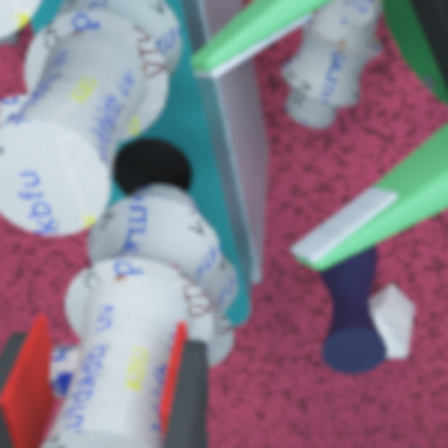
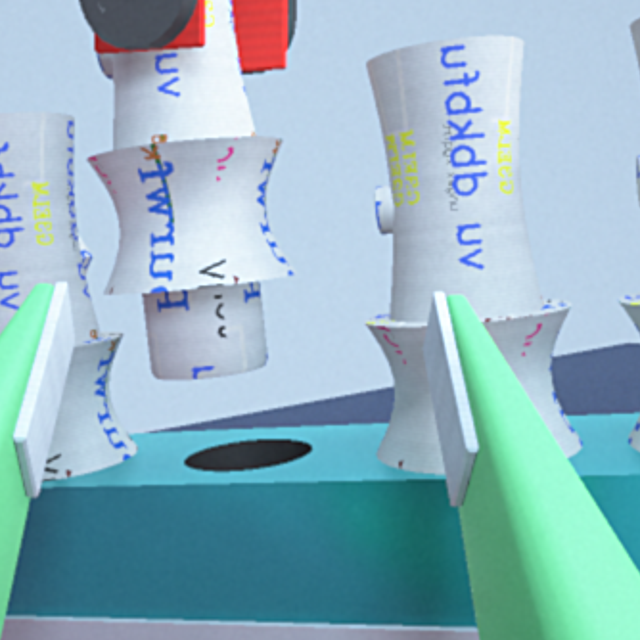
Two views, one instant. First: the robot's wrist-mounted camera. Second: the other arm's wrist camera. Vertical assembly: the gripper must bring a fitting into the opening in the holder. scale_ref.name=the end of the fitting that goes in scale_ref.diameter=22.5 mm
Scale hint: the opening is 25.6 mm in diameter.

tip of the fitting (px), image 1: [162, 216]
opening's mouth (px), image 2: [248, 454]
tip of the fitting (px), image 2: [210, 370]
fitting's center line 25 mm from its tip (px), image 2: [195, 239]

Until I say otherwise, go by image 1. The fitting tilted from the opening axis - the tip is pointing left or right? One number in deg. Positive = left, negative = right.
0.0
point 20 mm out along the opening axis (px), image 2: [237, 354]
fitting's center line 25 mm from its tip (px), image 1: [148, 272]

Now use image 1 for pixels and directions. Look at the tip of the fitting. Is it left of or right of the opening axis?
right

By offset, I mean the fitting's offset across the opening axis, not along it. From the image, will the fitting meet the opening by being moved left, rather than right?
Yes
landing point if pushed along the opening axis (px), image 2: [220, 461]
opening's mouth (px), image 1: [152, 173]
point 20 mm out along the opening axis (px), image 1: [140, 211]

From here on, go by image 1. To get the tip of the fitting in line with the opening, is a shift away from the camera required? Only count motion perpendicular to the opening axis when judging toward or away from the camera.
no

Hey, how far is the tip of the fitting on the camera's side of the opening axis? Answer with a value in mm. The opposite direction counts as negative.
-1
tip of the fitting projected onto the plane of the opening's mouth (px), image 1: [170, 182]

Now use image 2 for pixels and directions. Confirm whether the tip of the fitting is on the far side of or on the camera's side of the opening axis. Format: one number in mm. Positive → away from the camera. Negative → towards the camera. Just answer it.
-3

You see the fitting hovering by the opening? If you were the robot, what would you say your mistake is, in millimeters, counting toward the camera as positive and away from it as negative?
+3 mm
